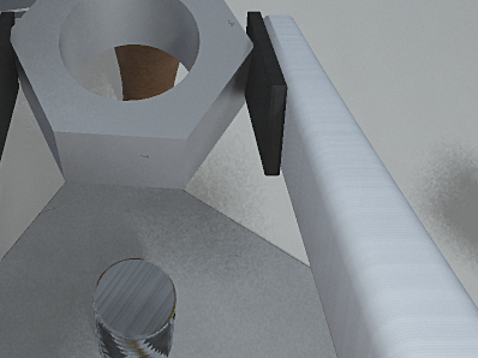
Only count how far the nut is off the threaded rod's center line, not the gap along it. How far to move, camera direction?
7 mm toward the camera.
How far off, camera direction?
7 mm too far from the camera.
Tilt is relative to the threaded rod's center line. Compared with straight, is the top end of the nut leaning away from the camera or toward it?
Toward
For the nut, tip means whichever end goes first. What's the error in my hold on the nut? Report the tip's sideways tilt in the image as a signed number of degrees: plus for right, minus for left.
2°
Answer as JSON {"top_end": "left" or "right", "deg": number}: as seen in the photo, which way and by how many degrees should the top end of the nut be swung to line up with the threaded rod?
{"top_end": "right", "deg": 2}
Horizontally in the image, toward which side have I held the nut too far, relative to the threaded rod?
The left.
